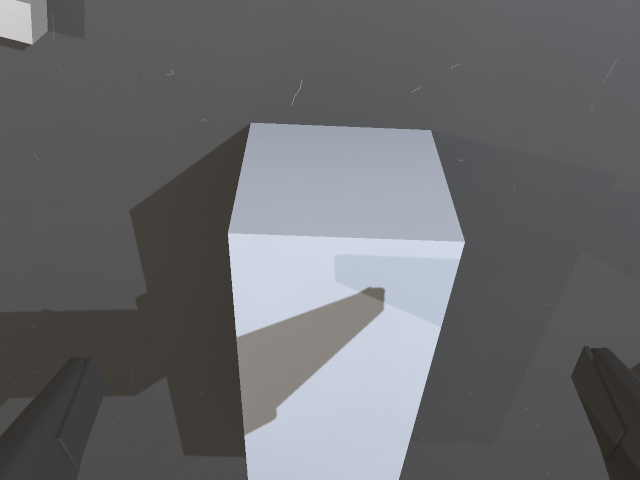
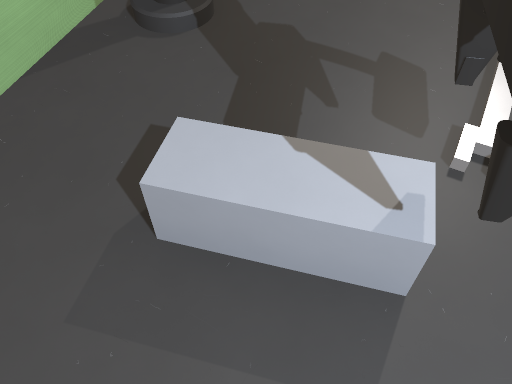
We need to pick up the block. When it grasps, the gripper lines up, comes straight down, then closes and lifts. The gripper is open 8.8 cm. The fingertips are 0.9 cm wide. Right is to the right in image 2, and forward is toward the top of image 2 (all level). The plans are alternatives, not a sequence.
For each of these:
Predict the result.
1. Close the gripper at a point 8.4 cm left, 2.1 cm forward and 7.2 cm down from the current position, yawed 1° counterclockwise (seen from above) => It's held firmly, and lifts cleanly.
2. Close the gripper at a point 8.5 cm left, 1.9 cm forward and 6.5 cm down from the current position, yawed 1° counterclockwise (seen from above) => It's held firmly, and lifts cleanly.
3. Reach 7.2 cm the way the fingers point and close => It slips out of the fingers as they lift.
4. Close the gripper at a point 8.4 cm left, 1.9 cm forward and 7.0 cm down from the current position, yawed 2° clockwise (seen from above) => It's held firmly, and lifts cleanly.
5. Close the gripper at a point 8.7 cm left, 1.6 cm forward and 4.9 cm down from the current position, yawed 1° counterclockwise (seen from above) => It's held firmly, and lifts cleanly.
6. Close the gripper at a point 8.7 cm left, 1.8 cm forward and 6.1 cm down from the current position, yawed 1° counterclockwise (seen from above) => It's held firmly, and lifts cleanly.
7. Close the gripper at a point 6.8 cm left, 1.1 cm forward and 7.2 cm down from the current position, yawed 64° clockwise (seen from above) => A finger hits the block on the way in.
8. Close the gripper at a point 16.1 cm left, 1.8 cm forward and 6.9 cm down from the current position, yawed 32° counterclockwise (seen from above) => It slips out as the fingers close.
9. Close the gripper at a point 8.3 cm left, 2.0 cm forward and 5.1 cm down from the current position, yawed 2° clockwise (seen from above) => It's held firmly, and lifts cleanly.
